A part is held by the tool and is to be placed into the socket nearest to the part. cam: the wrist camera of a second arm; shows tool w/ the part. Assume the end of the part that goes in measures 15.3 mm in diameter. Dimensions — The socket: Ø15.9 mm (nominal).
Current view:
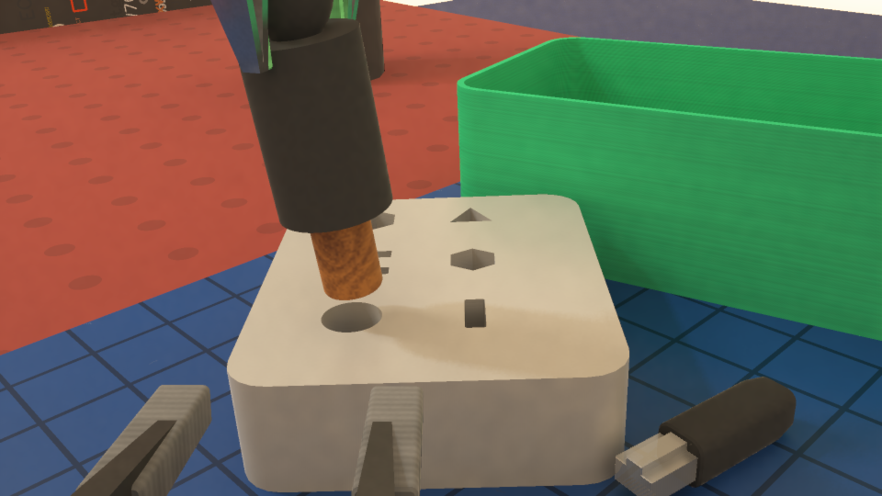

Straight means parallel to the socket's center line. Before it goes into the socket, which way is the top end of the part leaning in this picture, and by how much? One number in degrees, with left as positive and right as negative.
6°
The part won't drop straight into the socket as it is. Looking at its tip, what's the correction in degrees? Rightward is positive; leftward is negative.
-6°
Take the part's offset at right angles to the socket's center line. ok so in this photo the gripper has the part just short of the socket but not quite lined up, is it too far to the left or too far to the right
too far to the right
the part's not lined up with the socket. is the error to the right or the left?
to the right
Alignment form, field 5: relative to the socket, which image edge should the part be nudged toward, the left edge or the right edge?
Left edge
